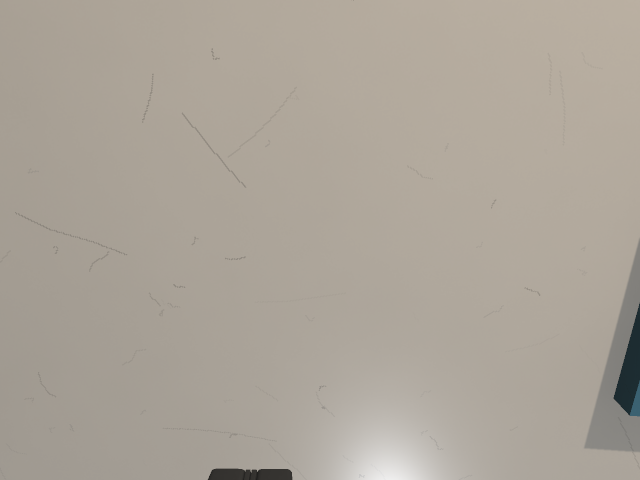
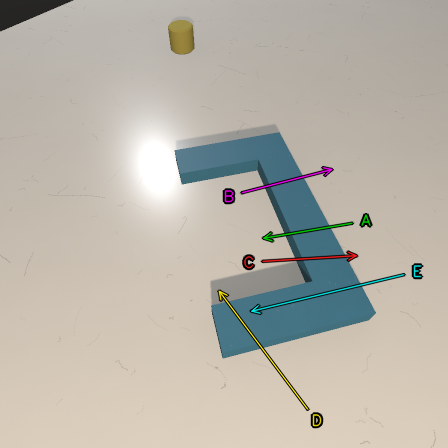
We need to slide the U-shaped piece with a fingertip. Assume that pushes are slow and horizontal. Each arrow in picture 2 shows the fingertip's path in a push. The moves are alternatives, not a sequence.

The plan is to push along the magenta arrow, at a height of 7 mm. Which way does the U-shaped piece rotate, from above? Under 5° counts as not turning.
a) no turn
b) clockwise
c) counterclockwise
b

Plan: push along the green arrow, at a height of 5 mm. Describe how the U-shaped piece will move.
It slides, and turns clockwise by about 20° (seen from above).

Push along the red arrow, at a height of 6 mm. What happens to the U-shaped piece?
It slides, and turns counterclockwise by about 25° (seen from above).
